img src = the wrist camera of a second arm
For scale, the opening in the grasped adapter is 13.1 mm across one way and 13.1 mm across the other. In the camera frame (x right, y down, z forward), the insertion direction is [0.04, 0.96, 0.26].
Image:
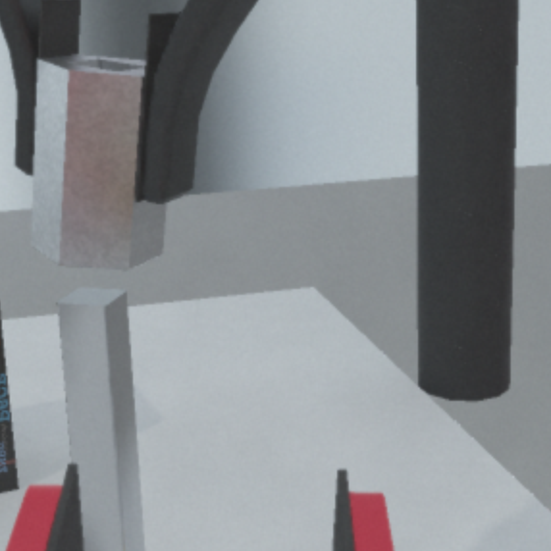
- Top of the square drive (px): [92, 296]
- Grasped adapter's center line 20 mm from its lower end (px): [102, 165]
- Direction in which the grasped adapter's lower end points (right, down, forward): [-0.10, 0.95, 0.30]
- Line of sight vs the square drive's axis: 73.4°
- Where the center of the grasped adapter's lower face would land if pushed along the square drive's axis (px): [101, 303]
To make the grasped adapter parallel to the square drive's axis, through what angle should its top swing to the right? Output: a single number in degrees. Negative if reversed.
-7.4
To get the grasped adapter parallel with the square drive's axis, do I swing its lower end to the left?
No
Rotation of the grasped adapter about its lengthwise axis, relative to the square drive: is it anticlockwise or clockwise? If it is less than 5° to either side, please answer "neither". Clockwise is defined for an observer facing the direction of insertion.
Clockwise
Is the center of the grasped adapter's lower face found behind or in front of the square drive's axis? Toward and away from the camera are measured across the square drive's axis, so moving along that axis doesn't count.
In front
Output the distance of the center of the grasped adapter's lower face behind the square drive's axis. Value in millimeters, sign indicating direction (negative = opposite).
-6
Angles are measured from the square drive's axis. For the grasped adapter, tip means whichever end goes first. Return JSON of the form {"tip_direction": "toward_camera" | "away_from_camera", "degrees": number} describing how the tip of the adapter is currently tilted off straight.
{"tip_direction": "away_from_camera", "degrees": 3.3}
